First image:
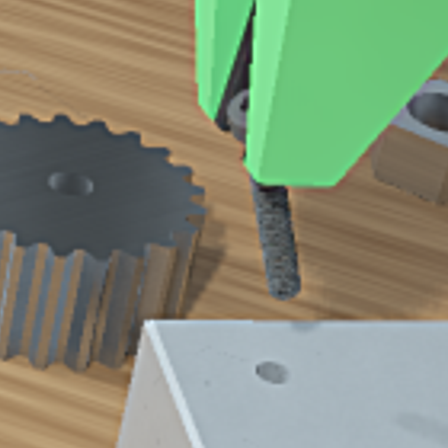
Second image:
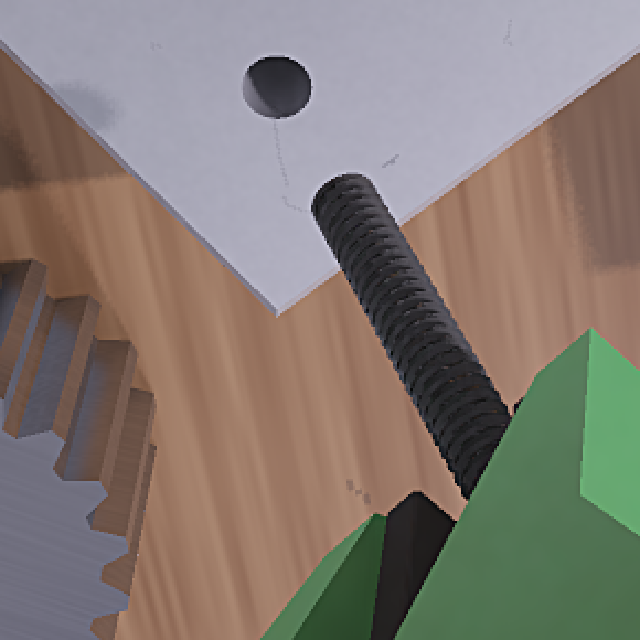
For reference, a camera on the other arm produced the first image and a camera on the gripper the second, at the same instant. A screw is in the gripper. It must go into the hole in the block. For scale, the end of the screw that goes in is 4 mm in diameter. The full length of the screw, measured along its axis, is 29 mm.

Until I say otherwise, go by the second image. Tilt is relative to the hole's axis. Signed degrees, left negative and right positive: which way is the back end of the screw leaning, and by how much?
+22°
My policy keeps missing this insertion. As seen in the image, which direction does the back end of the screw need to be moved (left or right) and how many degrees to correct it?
Left, 22 degrees
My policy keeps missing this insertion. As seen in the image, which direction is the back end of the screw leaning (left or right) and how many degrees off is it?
Right, 22 degrees
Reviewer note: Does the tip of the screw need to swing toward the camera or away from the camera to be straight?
The tip needs to swing 10° away from the camera.
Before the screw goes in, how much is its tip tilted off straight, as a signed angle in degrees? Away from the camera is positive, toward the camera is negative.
-10°
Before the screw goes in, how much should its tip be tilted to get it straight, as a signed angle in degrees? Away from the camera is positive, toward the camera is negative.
+10°
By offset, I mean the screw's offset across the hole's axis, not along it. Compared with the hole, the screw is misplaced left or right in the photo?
Right
